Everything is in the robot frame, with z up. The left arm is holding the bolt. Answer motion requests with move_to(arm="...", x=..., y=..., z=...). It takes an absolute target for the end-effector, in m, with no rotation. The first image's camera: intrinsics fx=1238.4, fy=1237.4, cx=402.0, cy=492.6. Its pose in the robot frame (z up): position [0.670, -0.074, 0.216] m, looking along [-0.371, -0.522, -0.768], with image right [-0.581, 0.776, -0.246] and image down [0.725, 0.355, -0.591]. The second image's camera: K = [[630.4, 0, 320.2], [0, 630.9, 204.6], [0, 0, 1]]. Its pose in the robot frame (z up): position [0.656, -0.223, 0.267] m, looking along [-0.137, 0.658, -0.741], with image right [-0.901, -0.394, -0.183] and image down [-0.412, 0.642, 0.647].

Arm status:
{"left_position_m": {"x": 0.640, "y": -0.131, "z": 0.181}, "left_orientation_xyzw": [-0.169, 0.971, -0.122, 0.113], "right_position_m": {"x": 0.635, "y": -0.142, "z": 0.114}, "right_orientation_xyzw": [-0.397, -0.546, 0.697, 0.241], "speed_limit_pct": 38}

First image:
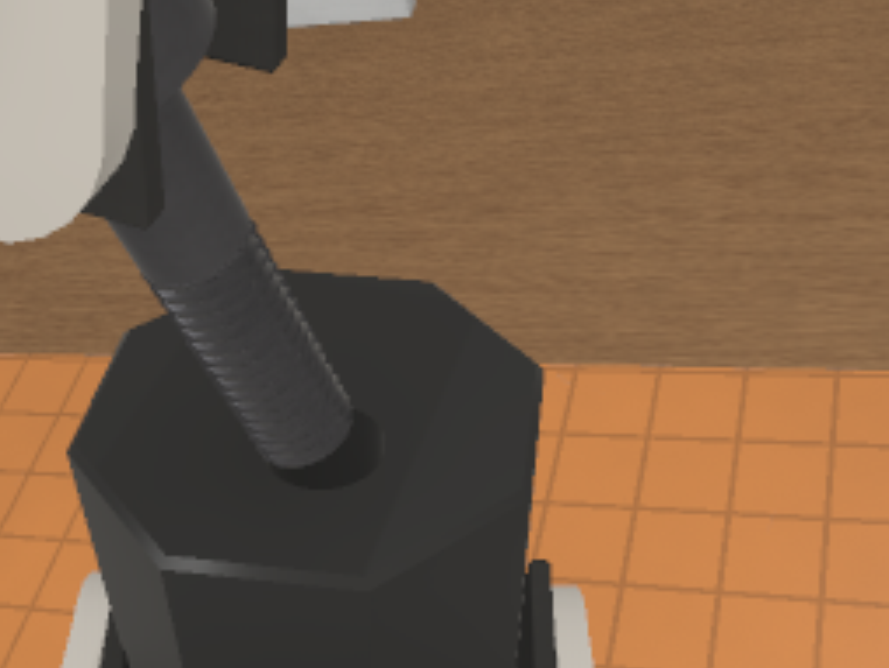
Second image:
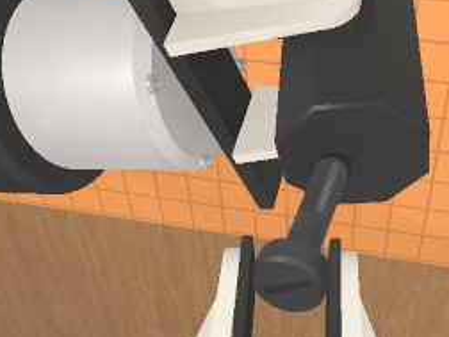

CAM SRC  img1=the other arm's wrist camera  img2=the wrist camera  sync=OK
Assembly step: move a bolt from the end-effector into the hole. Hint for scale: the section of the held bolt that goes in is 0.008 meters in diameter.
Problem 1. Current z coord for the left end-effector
0.181 m

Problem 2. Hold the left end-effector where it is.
move_to(arm="left", x=0.640, y=-0.131, z=0.181)

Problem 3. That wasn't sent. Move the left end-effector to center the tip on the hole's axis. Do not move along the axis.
move_to(arm="left", x=0.639, y=-0.130, z=0.181)
